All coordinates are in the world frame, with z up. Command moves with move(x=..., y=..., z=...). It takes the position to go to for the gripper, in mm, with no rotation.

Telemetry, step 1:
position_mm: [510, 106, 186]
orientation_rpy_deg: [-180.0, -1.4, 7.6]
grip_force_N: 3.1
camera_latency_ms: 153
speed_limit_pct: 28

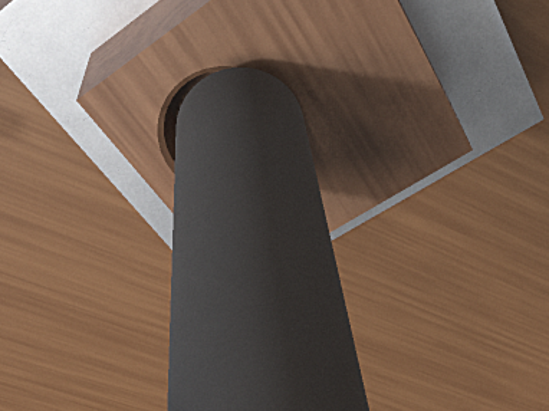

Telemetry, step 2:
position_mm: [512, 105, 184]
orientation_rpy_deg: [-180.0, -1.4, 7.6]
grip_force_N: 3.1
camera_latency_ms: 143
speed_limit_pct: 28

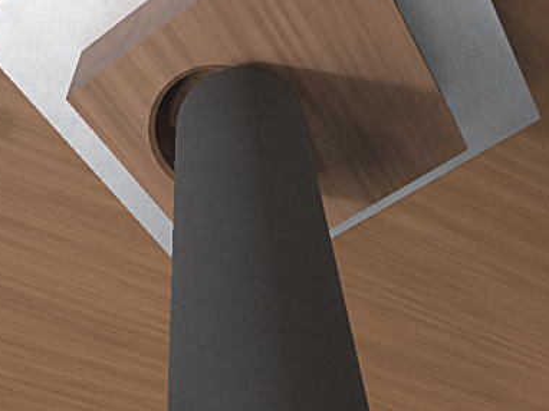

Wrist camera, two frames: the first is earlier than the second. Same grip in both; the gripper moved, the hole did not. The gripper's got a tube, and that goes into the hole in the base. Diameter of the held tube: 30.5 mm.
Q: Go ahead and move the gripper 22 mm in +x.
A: move(x=534, y=105, z=184)

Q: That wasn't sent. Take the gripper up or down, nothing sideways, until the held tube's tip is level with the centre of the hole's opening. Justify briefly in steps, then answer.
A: Now at [512, 105, 184]
Move by [0, 0, -5]
x: 512 + 0 = 512
y: 105 + 0 = 105
z: 184 - 5 = 179
So: move(x=512, y=105, z=179)

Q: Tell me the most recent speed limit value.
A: 28%
